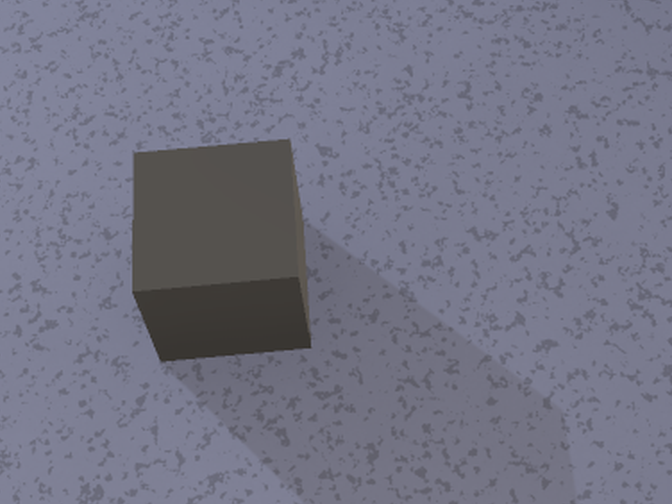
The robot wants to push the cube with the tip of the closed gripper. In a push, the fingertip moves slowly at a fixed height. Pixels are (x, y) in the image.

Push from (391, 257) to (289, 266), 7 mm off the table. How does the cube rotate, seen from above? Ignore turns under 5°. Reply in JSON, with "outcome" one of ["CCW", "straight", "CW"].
{"outcome": "straight"}
